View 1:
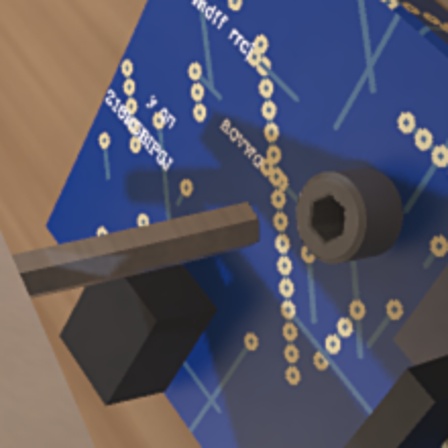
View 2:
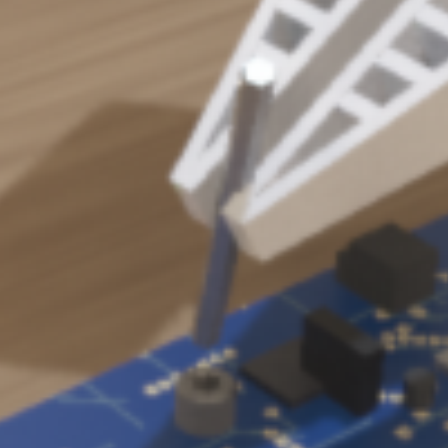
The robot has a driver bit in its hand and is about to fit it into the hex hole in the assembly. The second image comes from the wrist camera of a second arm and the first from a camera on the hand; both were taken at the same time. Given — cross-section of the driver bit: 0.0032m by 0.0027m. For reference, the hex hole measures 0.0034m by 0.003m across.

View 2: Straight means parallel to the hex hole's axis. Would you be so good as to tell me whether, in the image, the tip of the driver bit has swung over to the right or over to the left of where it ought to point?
It has swung 5° over to the left.

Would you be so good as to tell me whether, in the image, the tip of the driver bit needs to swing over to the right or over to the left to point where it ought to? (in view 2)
It needs to swing 5° over to the right.
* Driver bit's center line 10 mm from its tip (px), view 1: (113, 256)
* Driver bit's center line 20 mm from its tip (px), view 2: (229, 218)
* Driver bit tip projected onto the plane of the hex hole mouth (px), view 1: (312, 215)
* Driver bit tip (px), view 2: (204, 338)

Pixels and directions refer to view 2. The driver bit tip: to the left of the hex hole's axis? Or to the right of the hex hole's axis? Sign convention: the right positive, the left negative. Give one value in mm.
0
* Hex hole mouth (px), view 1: (326, 218)
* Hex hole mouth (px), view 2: (206, 381)
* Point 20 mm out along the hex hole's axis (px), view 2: (213, 216)
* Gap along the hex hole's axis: 6 mm
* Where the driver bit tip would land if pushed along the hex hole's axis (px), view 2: (202, 388)
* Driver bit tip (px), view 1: (251, 223)

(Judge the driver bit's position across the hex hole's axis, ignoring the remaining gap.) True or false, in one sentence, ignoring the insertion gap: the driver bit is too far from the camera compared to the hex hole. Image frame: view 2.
False, it is not too far from the camera.

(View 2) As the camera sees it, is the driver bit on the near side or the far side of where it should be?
the near side

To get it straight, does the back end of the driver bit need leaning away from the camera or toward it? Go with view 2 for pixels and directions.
Away from the camera
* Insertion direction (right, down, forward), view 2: [-0.03, 0.77, 0.64]

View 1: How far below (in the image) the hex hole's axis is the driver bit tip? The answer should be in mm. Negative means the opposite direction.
0

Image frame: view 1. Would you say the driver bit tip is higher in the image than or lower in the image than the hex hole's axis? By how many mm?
0 mm

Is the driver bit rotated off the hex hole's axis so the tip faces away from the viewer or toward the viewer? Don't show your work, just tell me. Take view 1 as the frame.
Toward

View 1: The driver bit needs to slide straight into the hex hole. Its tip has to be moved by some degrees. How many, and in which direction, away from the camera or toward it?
21 degrees, away from the camera.
